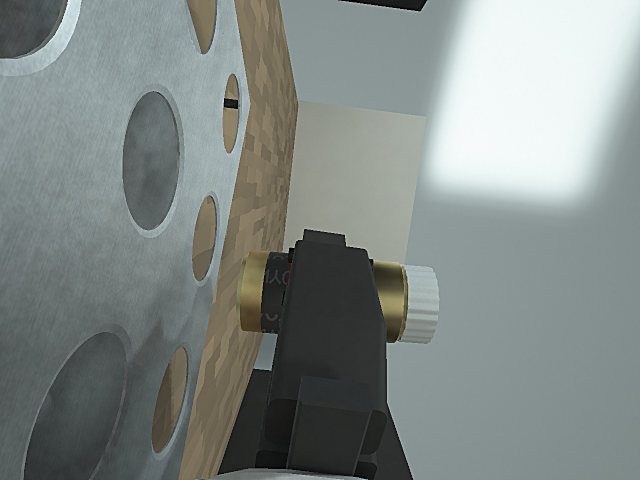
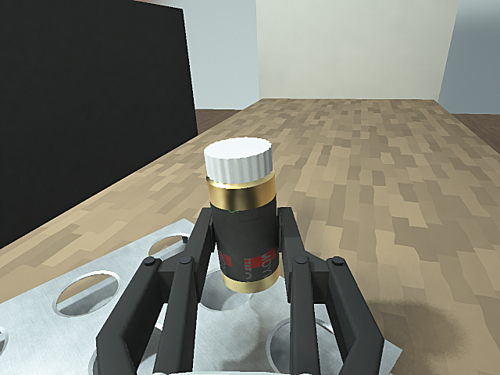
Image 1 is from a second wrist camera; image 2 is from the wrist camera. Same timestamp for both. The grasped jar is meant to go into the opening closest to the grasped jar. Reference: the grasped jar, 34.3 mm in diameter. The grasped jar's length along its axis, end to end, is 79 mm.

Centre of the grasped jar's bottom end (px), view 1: x=243, y=289
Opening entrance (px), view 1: x=207, y=238
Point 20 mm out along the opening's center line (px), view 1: x=254, y=244
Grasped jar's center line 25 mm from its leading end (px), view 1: x=302, y=294
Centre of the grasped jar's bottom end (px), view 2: x=250, y=274
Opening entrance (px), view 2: x=225, y=287
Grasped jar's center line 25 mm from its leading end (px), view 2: x=247, y=239
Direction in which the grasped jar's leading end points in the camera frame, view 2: [0.08, 0.90, 0.43]
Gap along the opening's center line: 18 mm
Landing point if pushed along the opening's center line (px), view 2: x=252, y=297
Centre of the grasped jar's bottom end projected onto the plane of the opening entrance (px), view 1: x=201, y=284
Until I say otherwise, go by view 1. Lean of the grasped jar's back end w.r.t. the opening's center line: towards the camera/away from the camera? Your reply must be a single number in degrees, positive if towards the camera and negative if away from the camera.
1.2
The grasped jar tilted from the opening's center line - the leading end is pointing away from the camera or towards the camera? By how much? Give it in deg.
1.2 degrees away
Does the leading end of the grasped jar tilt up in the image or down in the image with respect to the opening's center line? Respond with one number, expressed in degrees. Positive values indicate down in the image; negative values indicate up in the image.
1.8
